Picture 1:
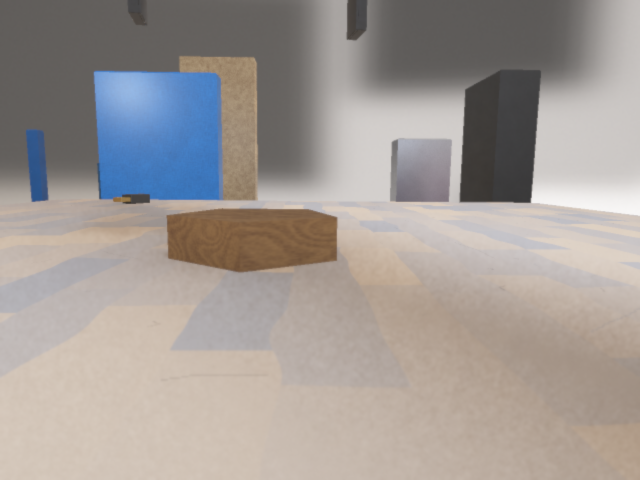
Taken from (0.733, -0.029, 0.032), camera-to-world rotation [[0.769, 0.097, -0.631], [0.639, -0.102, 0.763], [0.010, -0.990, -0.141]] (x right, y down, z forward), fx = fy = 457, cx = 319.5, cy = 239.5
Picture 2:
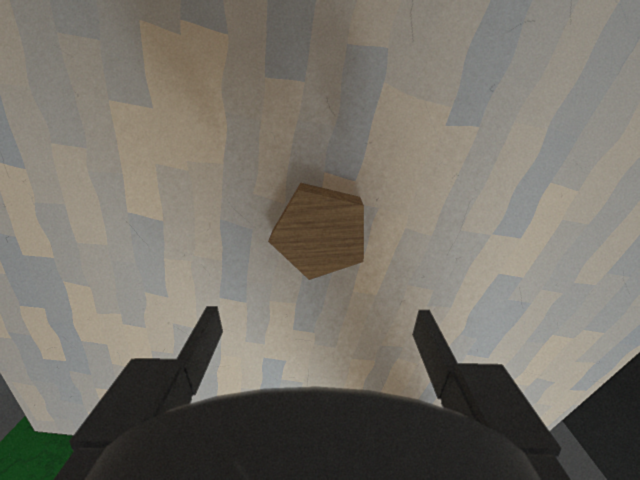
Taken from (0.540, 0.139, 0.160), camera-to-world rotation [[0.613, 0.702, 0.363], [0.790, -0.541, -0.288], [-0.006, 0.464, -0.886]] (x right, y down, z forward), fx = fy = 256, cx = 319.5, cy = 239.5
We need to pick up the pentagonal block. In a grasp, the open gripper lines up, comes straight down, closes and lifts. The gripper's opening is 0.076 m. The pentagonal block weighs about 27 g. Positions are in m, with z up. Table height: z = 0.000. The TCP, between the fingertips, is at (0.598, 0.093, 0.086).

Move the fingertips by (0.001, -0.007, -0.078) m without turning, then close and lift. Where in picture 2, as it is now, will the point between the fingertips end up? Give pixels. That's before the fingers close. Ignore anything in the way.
(311, 240)

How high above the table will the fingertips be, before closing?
0.008 m

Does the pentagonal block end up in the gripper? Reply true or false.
true

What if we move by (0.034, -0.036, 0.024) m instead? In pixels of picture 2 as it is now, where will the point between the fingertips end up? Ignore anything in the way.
(298, 456)

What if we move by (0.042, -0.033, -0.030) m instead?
(317, 348)

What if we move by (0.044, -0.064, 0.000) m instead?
(272, 424)

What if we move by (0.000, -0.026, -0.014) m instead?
(275, 323)

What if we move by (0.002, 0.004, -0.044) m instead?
(326, 259)

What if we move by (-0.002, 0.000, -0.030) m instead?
(315, 272)

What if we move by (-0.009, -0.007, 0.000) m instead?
(289, 316)

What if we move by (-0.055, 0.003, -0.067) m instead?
(261, 166)
